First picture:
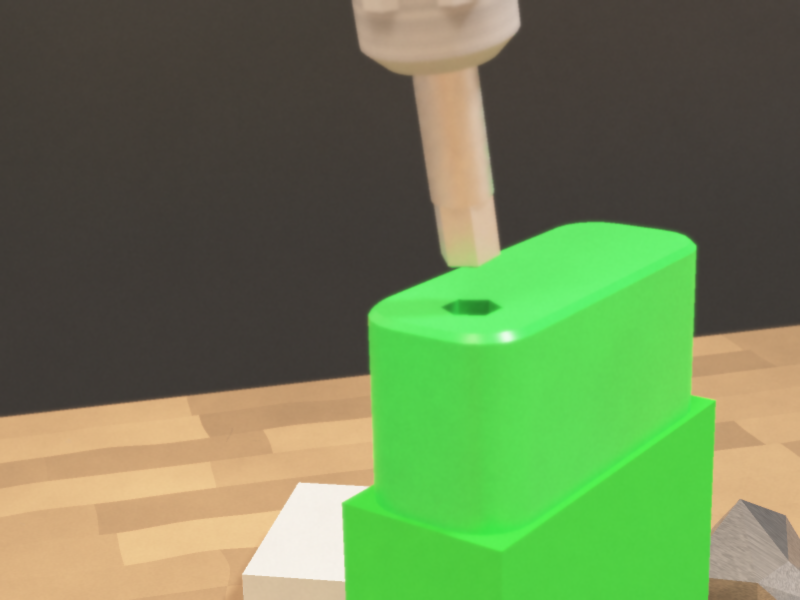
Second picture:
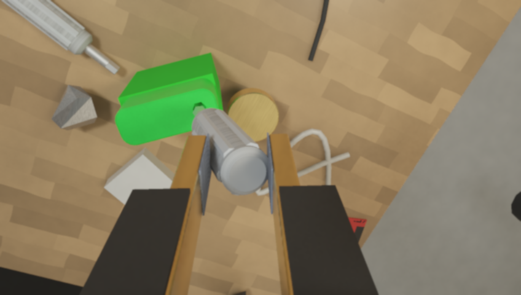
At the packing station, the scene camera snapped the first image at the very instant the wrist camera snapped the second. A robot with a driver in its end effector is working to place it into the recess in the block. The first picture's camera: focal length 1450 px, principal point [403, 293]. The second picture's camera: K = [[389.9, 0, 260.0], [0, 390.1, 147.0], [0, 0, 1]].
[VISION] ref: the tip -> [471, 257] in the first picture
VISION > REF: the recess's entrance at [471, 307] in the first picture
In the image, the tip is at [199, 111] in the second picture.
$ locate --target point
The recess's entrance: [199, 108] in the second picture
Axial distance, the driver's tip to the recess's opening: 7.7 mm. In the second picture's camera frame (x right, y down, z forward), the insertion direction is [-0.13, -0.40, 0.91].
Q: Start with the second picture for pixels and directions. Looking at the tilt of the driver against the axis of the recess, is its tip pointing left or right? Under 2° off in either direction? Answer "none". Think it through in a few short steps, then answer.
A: Tip at [199, 111]
50 mm back along its center line: [217, 134]
If it were straight, that would be at [197, 141]
The difference has a component of 19.1 px right
At about 1.89 px/mm, that's 19.1 / 1.89 = 10.1 mm
Its rear end leans asin(10.1 / 50) = 12° that way, so its tip points left
Answer: Left

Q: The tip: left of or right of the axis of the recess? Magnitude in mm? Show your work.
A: Tip at [199, 111], recess at [199, 108]
Gap along the axis ≈ 7.7 mm
Pushed straight in, it lands at [199, 108]
Its miss has a component of 0.0 px right
Scale that way ≈ 1.52 px/mm
Offset = 0.0 / 1.52 = 0.0 mm
Answer: 0.0 mm

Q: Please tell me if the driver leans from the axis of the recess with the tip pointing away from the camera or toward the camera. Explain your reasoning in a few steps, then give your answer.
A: Tip at [199, 111]
50 mm back along its center line: [217, 134]
If it were straight, that would be at [197, 141]
The difference has a component of 7.0 px toward the camera
At about 1.73 px/mm, that's 7.0 / 1.73 = 4.0 mm
Its rear end leans asin(4.0 / 50) = 5° that way, so its tip points away from the camera
Answer: Away

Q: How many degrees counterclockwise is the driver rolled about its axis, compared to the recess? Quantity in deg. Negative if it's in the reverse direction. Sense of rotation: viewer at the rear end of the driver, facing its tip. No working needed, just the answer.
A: -13
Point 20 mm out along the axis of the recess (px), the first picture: [470, 174]
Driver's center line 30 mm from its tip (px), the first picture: [443, 61]
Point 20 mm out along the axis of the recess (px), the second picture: [199, 118]
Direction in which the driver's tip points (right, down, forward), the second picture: [-0.33, -0.33, 0.88]
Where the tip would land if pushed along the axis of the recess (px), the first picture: [471, 307]

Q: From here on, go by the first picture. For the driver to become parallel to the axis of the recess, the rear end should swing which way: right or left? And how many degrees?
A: Right, 7°

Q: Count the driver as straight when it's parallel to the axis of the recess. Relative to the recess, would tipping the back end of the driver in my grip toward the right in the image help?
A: Yes
